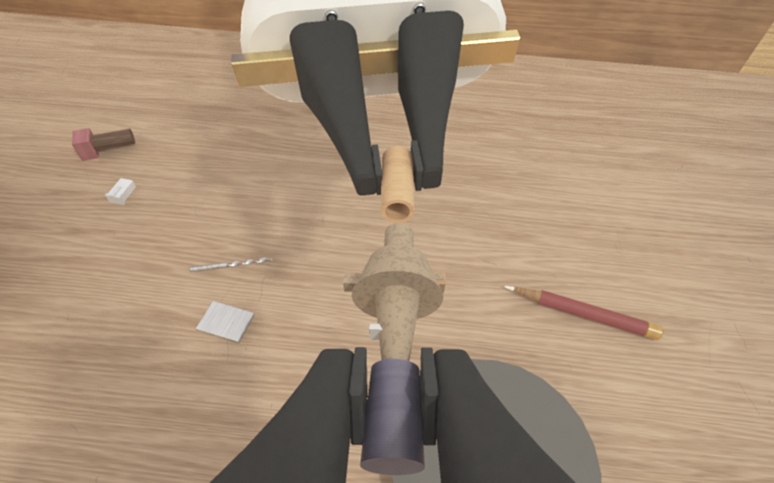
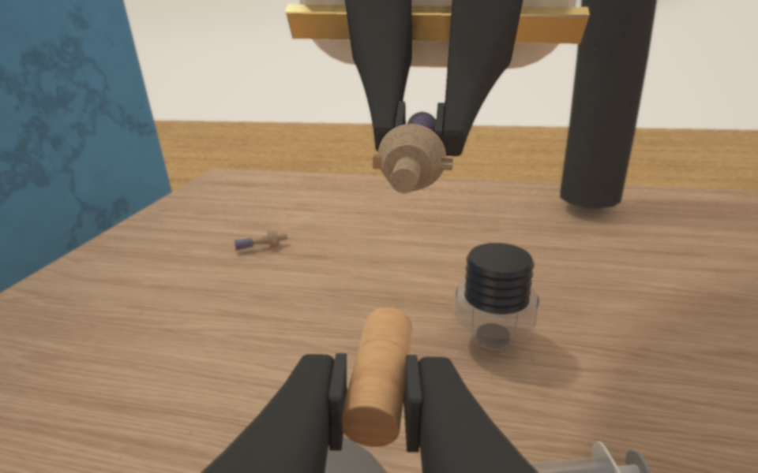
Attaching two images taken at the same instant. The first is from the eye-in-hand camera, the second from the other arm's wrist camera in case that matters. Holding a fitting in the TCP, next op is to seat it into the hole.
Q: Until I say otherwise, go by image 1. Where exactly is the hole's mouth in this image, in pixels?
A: (397, 211)
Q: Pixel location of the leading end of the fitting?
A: (399, 232)
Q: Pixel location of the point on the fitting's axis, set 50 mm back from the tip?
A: (393, 443)
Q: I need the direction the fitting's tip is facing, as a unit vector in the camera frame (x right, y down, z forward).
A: [0.04, -0.78, 0.63]
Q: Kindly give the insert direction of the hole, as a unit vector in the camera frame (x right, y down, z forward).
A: [0.01, -0.76, 0.65]
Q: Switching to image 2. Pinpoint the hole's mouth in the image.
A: (388, 326)
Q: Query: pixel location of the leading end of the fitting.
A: (403, 181)
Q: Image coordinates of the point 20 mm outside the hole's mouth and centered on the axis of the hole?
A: (398, 277)
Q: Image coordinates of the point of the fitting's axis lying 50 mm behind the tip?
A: (421, 130)
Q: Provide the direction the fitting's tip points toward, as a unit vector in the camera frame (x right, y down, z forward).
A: [-0.17, 0.47, -0.87]
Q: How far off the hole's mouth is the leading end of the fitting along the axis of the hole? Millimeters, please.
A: 30 mm
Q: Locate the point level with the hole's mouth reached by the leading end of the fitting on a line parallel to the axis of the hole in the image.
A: (388, 238)
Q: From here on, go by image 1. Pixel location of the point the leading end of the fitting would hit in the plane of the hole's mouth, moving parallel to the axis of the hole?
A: (398, 154)
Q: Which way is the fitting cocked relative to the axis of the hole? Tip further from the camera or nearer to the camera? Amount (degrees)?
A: nearer, 2 degrees
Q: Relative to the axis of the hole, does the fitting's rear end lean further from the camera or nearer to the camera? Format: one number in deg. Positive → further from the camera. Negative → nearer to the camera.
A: 2
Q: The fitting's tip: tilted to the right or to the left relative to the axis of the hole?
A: right
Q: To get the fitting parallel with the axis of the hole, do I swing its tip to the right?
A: no
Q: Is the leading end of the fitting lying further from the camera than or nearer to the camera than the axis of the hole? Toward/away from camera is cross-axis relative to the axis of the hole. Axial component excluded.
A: nearer
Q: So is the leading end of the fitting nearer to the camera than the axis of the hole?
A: yes
